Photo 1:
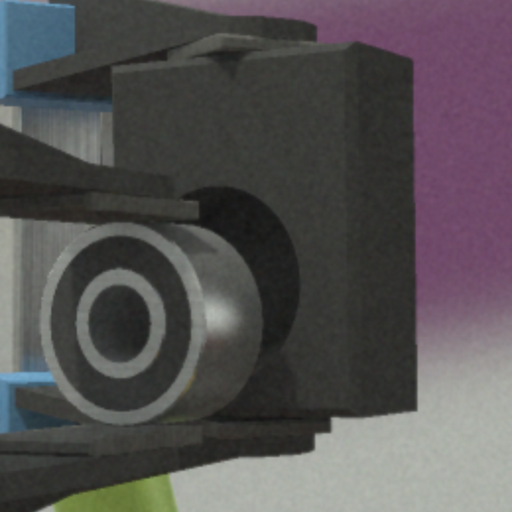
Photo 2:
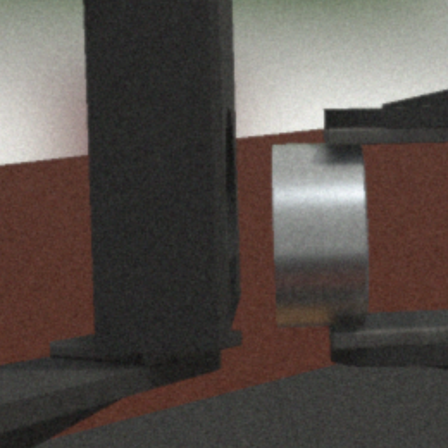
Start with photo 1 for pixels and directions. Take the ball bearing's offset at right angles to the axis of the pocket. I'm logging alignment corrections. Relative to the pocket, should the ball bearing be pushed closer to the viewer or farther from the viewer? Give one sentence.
It should be pushed closer to the viewer.

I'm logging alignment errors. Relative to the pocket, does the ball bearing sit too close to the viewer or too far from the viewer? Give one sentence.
It sits too far from the viewer.

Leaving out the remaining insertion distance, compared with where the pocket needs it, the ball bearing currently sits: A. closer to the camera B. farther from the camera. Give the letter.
B

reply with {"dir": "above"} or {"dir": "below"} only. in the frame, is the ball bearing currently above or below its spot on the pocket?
{"dir": "below"}
